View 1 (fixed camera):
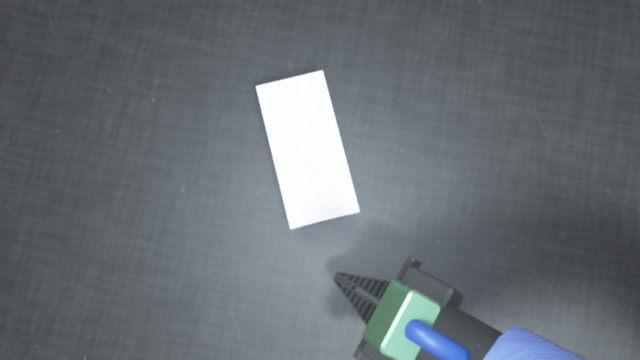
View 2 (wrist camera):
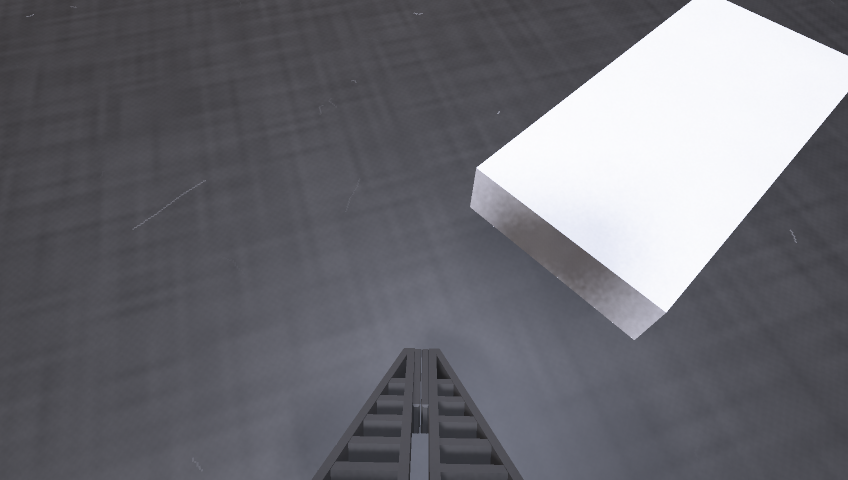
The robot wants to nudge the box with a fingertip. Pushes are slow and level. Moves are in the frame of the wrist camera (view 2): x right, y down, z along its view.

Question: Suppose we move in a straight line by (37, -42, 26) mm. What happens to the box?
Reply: It slides along with almost no turn.
